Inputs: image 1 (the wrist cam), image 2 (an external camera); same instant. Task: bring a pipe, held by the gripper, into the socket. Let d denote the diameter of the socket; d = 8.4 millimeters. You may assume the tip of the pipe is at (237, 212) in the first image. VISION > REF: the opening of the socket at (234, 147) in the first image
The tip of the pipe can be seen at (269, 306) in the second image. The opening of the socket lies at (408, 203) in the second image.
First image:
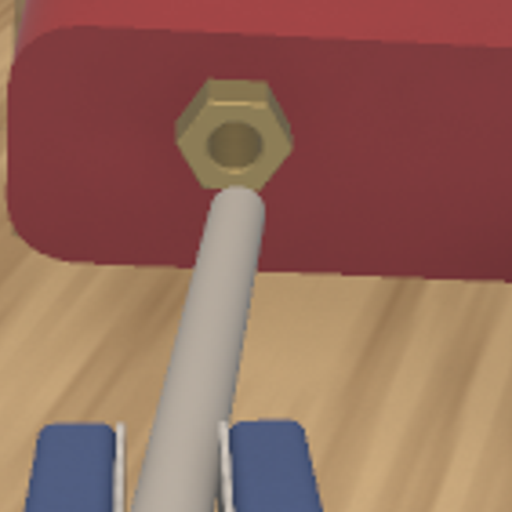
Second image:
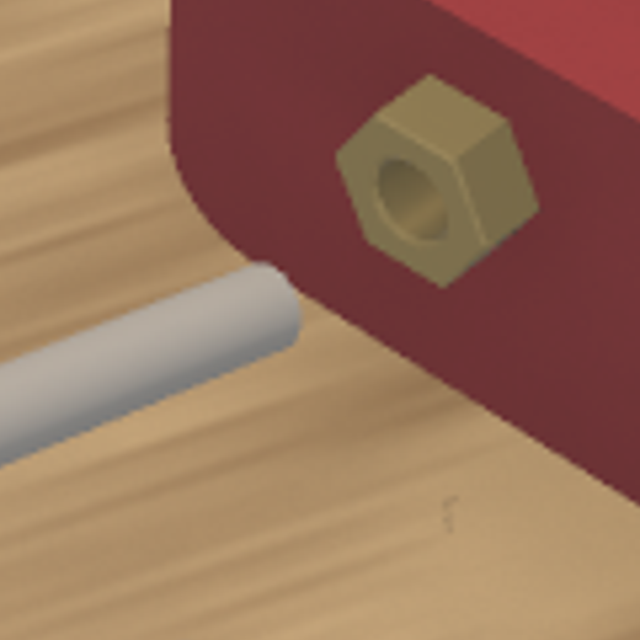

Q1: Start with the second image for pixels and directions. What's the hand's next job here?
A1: Tilt the pipe's tail end 11.6 degrees down in the image and 5.5 degrees away from the camera, pivoting on its tip. Then slide it straight in.

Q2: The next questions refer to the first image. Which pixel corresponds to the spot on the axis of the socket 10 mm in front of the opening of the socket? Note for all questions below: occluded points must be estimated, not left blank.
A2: (236, 181)

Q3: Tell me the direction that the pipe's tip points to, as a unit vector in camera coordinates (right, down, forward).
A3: [0.08, -0.26, 0.96]

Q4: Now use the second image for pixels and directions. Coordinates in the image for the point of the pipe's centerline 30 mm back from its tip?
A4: (13, 410)

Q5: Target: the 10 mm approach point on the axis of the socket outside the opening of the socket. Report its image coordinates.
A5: (336, 257)

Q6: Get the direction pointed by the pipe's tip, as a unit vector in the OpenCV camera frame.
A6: [0.78, -0.32, 0.54]

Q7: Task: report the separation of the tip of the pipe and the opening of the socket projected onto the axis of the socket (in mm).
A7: 19 mm

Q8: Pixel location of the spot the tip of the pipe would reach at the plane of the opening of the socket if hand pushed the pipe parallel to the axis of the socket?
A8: (408, 202)

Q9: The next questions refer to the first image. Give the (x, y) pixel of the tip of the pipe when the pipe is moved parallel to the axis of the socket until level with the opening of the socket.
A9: (234, 147)
